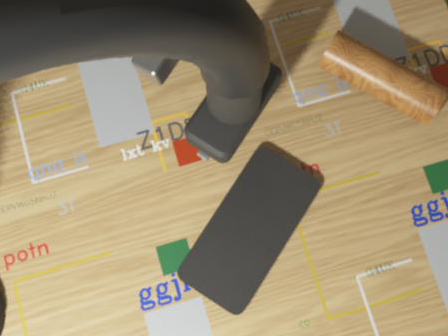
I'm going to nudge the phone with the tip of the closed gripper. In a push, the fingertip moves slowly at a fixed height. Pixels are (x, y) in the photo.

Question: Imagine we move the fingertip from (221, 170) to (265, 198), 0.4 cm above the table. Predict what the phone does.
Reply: It slides, and turns clockwise by about 20° (seen from above).
